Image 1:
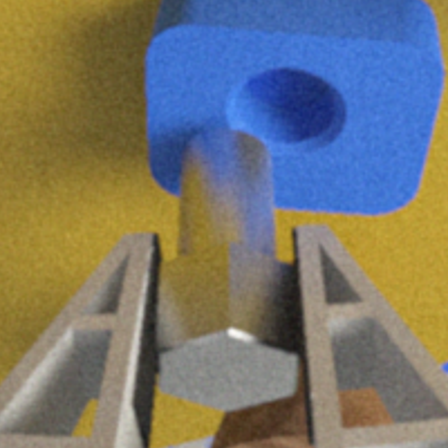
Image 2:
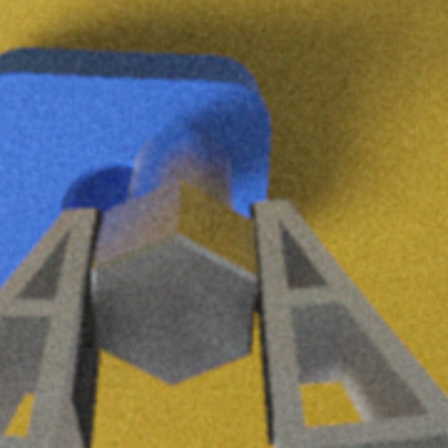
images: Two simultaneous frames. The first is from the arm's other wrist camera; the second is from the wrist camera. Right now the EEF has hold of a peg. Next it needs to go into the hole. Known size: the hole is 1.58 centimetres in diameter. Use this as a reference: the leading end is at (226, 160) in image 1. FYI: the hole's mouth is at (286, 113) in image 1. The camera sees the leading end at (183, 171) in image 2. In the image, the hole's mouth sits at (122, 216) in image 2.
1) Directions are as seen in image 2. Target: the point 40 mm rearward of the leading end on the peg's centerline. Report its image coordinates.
(173, 314)
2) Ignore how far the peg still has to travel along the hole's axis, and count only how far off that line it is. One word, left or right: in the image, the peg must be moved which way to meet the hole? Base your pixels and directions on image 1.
right
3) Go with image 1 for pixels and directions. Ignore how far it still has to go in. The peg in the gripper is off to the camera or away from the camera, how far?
Away from the camera, 9.2 mm.
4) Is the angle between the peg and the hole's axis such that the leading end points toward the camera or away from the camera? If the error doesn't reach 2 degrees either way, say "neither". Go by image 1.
neither
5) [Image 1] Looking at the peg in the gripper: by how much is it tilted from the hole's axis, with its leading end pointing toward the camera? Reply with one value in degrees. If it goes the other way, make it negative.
-0.7
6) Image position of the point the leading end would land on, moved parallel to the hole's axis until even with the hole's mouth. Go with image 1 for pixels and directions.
(228, 149)
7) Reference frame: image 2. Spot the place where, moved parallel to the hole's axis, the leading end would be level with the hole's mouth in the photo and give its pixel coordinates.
(182, 164)
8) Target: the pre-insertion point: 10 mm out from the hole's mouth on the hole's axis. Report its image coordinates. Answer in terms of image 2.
(122, 246)
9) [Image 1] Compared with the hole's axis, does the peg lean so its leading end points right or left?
left
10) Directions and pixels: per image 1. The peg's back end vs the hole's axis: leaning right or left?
right
